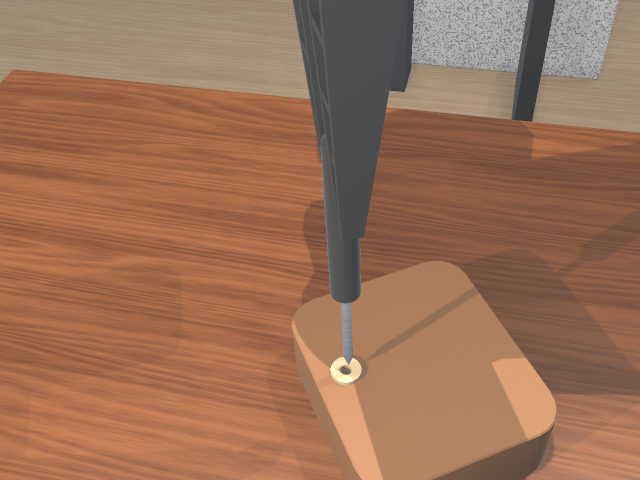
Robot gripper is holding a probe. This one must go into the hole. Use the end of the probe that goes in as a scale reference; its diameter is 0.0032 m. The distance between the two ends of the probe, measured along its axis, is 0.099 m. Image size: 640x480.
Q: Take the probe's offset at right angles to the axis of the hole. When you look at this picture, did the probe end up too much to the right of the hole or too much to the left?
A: right
